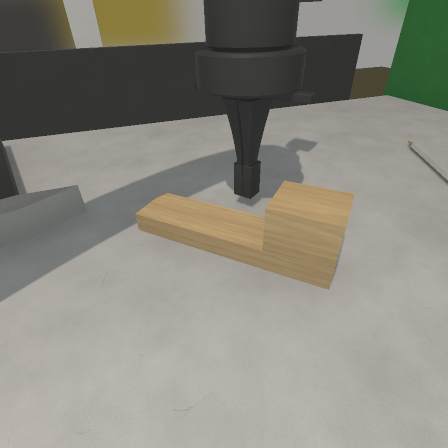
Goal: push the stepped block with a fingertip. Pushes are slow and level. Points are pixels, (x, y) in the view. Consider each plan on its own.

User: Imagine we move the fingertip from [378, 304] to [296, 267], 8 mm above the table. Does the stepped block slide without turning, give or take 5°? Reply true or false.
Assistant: true

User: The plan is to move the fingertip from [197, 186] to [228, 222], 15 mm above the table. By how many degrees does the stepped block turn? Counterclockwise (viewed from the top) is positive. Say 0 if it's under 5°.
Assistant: 21

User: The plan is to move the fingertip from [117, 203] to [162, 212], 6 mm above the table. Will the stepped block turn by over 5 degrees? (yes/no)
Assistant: no

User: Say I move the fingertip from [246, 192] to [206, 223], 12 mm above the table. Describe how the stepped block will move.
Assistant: It slides, and turns counterclockwise by about 25° (seen from above).

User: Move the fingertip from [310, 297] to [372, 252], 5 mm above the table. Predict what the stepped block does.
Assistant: It slides, and turns counterclockwise by about 20° (seen from above).

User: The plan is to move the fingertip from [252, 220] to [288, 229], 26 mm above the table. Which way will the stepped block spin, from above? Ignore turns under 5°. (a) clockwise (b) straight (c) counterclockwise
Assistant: b

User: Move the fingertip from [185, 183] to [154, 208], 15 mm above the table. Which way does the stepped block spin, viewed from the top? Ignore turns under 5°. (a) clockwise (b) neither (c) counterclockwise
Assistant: c

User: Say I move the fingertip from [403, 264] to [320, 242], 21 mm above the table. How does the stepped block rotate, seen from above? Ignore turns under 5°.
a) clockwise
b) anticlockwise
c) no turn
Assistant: c
